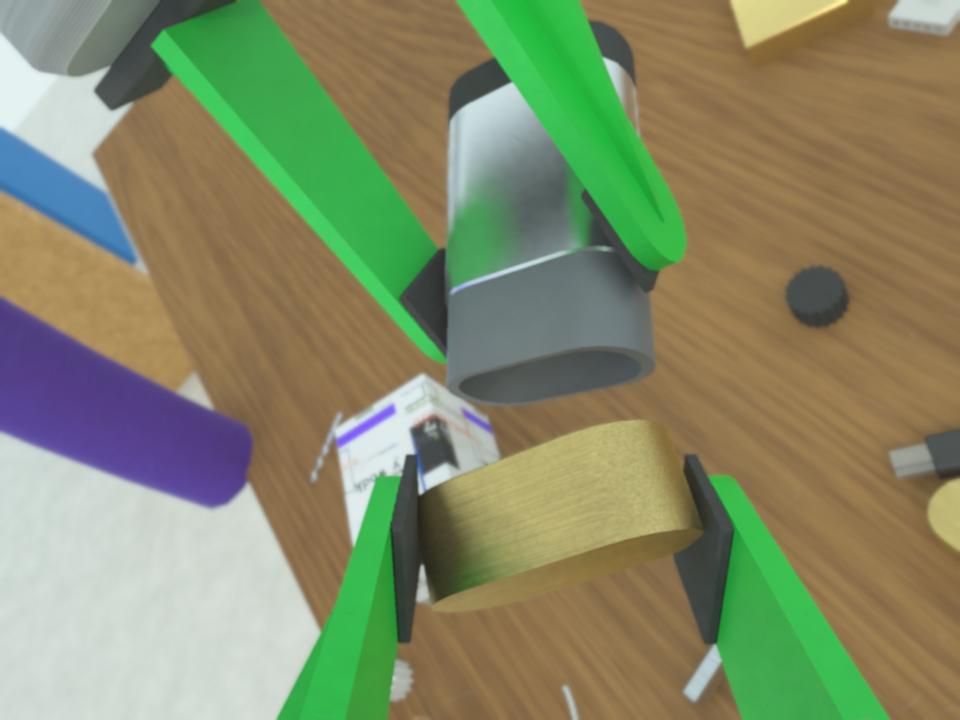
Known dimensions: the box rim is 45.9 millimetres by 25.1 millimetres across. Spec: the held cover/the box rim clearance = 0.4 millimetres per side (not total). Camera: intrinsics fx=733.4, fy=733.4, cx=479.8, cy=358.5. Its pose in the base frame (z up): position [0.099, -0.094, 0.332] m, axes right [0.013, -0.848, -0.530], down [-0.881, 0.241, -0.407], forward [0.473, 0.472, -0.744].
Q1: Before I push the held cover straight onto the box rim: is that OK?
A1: Not yet. Tilt the held cover's tail end 13.1 degrees to the left and 4.7 degrees away from the viewer, pivoting on its leading end. Roll it 8.6 degrees anticlockwise, as seen from its tail end. Shift the held cover 2.2 mm to the right and 11.5 mm away from the viewer. Then push it straight on.
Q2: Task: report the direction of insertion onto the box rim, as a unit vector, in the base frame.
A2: [0.99, -0.06, 0.11]
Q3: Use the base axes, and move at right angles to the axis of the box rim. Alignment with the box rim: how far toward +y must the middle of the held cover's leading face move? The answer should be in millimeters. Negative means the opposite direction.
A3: 3.2
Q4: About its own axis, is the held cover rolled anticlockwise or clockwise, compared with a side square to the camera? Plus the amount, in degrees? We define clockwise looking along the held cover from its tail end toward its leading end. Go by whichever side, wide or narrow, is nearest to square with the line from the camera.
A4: anticlockwise, 19.4 degrees
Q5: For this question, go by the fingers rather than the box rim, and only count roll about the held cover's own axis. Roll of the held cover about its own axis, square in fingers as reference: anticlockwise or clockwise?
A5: anticlockwise
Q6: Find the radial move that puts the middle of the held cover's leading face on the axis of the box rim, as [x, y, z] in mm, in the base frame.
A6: [1.5, 3.2, -11.2]
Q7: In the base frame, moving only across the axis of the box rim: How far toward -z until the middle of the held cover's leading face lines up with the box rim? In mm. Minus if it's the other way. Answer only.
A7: 11.2
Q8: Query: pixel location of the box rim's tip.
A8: (547, 379)
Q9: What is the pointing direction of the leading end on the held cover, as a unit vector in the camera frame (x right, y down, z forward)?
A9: [-0.22, -0.87, 0.44]
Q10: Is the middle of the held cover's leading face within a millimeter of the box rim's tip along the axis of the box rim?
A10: no
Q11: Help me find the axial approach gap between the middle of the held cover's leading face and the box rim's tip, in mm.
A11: 22.2 mm
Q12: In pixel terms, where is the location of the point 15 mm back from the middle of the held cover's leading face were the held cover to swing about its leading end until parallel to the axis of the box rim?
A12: (540, 555)
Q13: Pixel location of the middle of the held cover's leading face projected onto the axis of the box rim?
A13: (550, 484)
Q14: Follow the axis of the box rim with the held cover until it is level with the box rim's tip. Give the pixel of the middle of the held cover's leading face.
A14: (535, 360)
